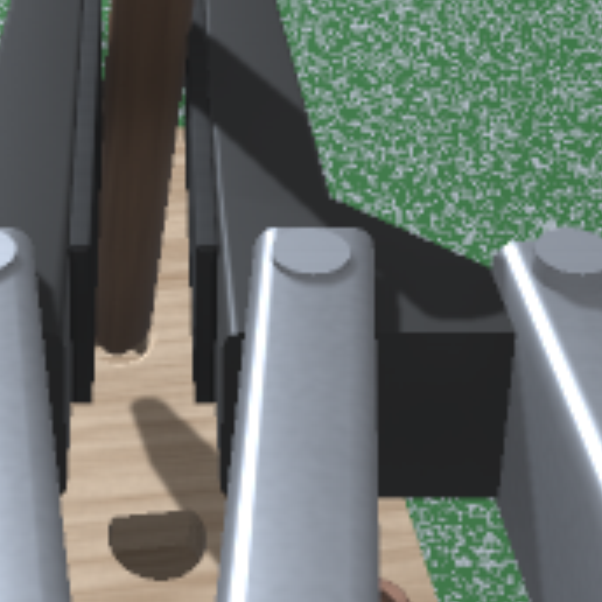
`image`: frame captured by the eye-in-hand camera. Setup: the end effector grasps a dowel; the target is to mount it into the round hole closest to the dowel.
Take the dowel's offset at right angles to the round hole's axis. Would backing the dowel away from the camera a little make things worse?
No

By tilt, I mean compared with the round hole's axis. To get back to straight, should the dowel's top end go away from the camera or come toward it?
Away

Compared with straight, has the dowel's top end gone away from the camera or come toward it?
Toward

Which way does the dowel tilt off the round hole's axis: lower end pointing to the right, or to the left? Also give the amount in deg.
0°

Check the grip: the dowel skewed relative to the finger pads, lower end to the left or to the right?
left

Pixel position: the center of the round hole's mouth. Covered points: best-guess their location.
[117, 334]

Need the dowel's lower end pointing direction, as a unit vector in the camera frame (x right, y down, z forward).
[-0.06, 0.64, 0.76]

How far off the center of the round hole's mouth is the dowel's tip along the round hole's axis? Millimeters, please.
3.5 mm

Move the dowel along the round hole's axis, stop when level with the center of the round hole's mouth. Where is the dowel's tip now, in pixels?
[113, 364]
